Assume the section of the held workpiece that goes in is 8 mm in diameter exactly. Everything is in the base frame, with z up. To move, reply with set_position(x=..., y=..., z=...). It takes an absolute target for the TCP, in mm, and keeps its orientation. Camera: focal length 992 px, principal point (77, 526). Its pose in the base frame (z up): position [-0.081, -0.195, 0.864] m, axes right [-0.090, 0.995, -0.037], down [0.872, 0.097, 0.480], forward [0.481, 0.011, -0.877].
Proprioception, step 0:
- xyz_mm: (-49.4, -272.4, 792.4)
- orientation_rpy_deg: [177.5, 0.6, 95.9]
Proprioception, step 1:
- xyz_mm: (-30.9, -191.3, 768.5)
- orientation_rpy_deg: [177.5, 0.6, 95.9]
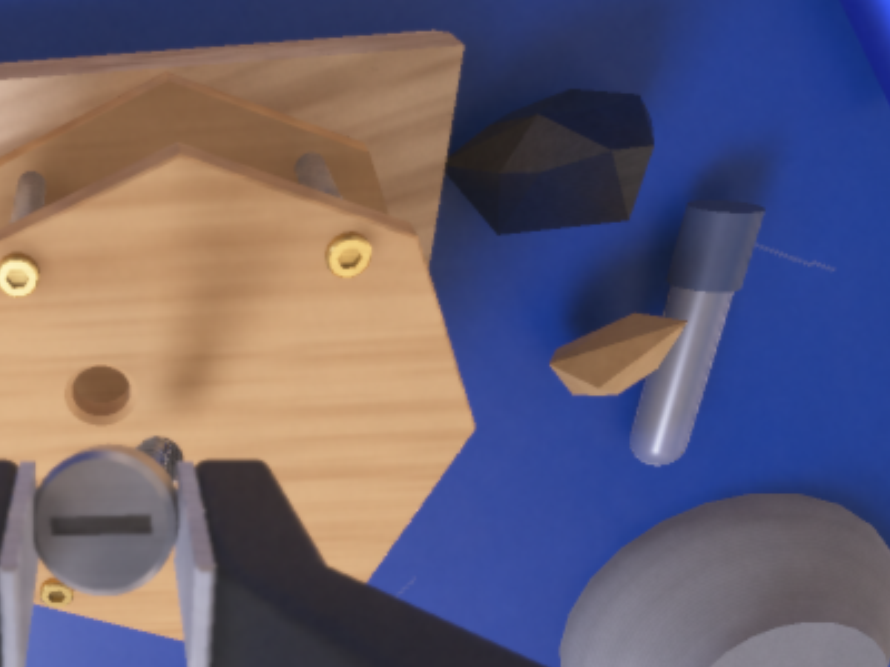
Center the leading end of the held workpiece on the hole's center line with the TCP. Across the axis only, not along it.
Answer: set_position(x=-35.6, y=-200.9, z=769.7)
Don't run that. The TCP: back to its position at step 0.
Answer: set_position(x=-49.4, y=-272.4, z=792.4)
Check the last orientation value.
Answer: [177.5, 0.6, 95.9]
